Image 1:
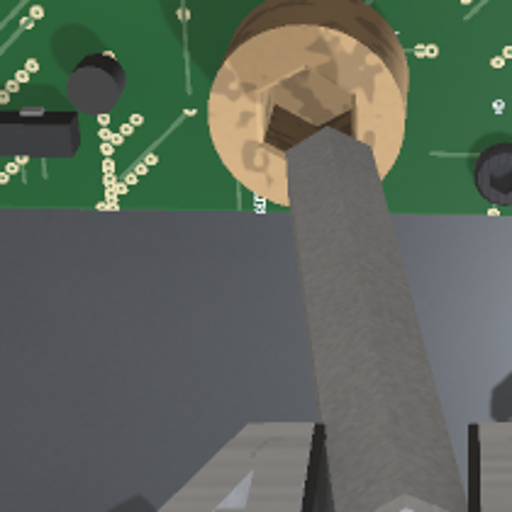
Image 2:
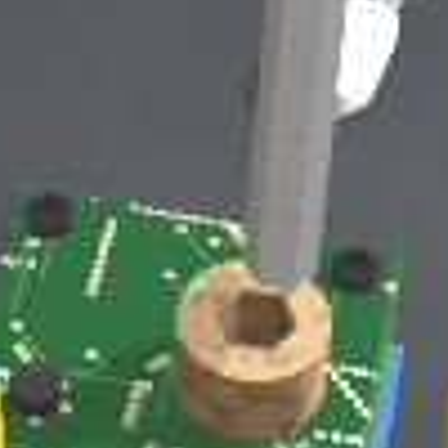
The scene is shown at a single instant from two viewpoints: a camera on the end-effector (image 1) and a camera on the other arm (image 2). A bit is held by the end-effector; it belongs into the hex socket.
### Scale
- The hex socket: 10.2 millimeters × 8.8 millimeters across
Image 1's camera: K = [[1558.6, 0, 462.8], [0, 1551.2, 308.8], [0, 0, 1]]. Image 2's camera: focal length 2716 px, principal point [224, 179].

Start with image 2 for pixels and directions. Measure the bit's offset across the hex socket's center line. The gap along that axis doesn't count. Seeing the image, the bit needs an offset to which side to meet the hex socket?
The left
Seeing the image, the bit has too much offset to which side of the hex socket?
The right
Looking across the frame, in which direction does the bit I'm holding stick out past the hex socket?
To the right.
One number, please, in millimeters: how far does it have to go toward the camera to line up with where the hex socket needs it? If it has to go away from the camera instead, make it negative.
+2 mm
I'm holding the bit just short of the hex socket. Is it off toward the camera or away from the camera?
It's off away from the camera.
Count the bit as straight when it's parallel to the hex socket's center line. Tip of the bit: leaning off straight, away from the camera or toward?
Toward
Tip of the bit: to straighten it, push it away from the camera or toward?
Away
